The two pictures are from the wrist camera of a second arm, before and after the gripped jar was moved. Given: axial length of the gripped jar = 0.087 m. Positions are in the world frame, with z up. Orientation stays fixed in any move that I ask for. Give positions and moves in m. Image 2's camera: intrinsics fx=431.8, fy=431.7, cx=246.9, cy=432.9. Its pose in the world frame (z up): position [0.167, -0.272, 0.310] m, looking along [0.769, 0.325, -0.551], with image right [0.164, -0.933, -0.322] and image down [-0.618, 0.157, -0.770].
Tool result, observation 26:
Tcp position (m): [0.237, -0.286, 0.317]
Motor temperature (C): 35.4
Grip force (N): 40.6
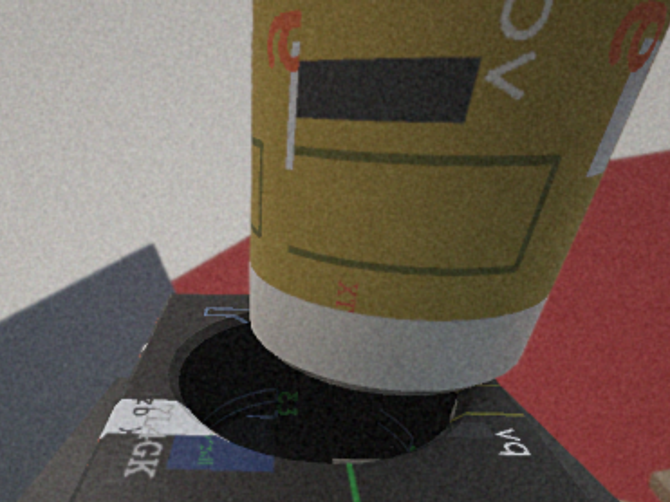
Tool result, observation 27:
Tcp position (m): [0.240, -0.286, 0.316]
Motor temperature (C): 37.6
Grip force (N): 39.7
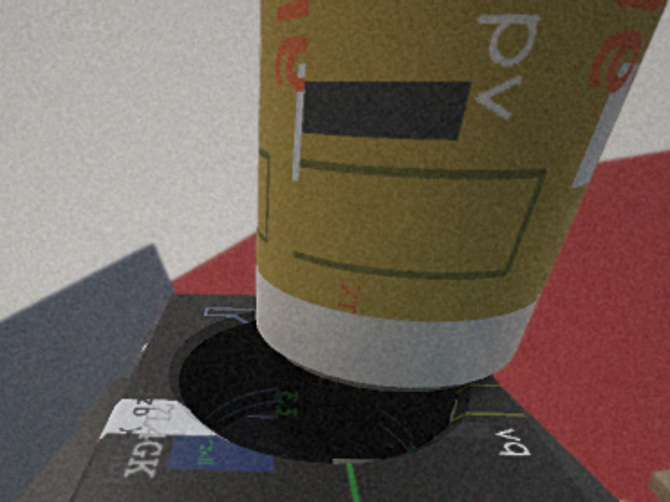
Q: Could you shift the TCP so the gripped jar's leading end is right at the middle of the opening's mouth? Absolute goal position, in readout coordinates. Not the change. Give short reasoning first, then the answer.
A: Now at [0.240, -0.286, 0.316]
Move by [-0.011, 0.010, 0.002]
x: 0.240 - 0.011 = 0.229
y: -0.286 + 0.010 = -0.276
z: 0.316 + 0.002 = 0.318
Answer: [0.229, -0.276, 0.318]
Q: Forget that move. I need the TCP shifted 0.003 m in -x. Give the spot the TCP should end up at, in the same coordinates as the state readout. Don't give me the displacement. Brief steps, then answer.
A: Now at [0.240, -0.286, 0.316]
Move by [-0.003, 0.000, 0.000]
x: 0.240 - 0.003 = 0.237
y: -0.286 + 0.000 = -0.286
z: 0.316 + 0.000 = 0.316
Answer: [0.237, -0.286, 0.316]
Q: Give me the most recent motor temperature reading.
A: 37.6 C
